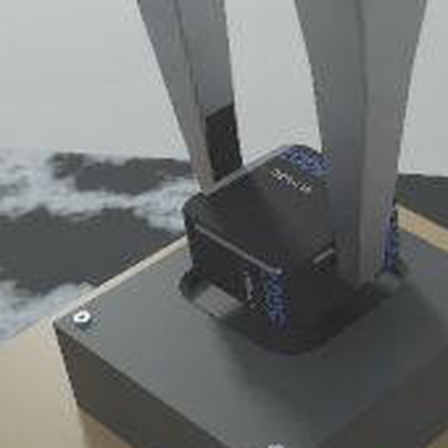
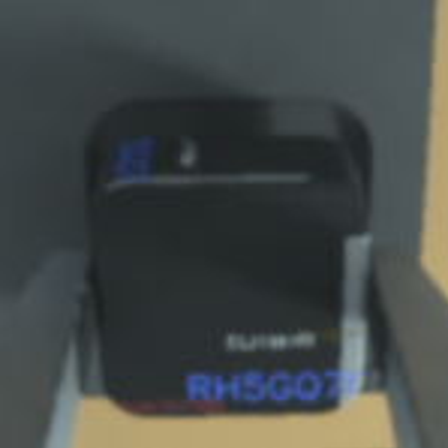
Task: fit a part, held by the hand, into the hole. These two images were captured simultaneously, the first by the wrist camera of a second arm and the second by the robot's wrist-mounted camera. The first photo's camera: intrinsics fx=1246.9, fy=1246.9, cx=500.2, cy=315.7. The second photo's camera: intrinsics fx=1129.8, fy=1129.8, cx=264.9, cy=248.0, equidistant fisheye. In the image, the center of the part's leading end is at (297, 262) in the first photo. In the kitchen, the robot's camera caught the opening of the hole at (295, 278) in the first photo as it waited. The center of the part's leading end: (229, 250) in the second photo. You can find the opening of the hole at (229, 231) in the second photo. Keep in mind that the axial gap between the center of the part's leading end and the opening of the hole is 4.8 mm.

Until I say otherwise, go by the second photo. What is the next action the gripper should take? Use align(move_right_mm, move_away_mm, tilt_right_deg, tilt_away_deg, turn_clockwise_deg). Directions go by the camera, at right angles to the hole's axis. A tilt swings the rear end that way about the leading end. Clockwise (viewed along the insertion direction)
align(0.0, -1.3, 0, 0, 0)
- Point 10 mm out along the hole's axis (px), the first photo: (291, 249)
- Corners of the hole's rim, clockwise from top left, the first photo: (173, 284), (298, 208), (415, 272), (292, 359)
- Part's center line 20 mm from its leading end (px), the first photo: (289, 201)
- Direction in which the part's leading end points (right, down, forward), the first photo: [-0.01, 0.76, 0.65]
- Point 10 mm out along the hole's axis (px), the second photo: (230, 257)
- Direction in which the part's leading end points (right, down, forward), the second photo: [-0.04, -0.45, 0.89]
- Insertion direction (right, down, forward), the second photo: [-0.03, -0.45, 0.89]
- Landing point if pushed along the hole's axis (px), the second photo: (229, 237)
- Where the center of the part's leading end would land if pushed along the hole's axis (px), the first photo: (299, 276)
